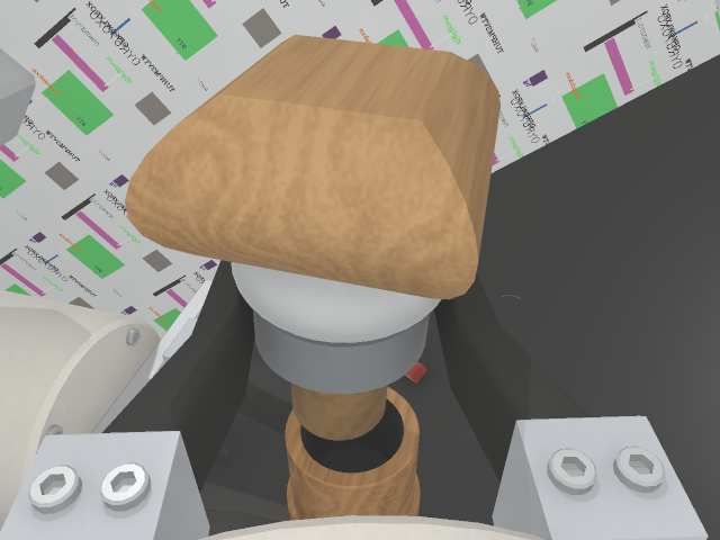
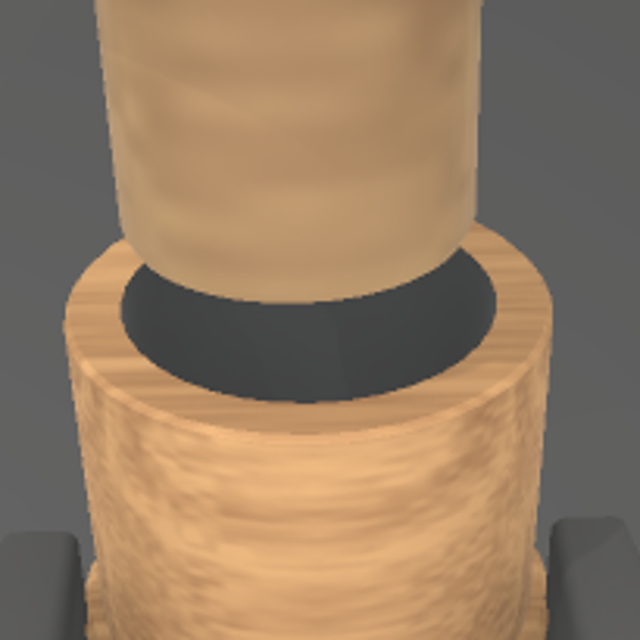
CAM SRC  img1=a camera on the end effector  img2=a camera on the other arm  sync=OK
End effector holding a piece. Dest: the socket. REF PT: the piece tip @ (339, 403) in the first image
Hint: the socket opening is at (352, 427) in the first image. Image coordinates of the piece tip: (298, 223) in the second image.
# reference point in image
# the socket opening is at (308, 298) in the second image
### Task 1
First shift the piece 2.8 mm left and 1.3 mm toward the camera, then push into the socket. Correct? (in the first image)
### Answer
Not yet. That move goes the wrong way. Tilt the piece's tail end 3 degrees left, pivoting on its tip. Move the piece 2.8 mm right and 1.3 mm toward the camera. Then slide it straight in.
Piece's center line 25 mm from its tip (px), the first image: (341, 319)
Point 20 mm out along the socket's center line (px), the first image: (351, 366)
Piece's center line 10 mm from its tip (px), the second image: (291, 57)
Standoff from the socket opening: 6.9 mm
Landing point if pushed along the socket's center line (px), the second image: (301, 323)
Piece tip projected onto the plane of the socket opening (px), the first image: (339, 423)
